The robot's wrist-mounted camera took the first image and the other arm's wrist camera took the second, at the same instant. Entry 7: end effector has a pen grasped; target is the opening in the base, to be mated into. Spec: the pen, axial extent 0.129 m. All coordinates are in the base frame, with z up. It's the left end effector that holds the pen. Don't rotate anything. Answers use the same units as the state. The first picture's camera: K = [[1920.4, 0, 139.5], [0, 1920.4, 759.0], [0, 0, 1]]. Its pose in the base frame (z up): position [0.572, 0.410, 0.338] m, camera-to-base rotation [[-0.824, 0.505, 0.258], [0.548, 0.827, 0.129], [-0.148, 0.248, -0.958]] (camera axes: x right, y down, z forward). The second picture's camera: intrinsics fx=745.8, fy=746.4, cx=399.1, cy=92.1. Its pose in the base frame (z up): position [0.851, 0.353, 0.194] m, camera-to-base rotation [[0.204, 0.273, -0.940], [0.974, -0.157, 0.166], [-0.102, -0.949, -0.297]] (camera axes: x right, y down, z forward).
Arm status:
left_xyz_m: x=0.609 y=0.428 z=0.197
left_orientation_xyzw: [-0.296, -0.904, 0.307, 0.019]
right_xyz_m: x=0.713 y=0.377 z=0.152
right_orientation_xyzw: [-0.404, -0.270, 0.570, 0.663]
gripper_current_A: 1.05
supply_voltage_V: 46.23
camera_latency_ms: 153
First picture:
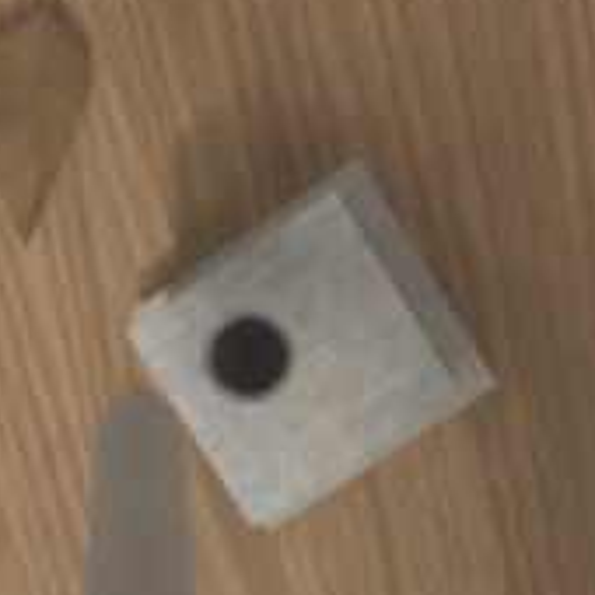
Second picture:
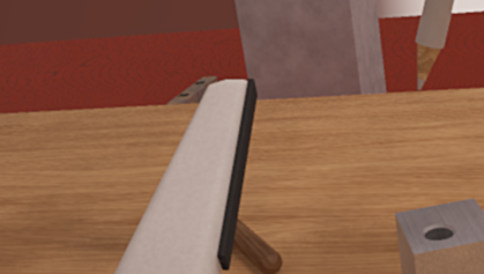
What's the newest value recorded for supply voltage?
46.23 V
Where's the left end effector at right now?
x=0.609 y=0.428 z=0.197
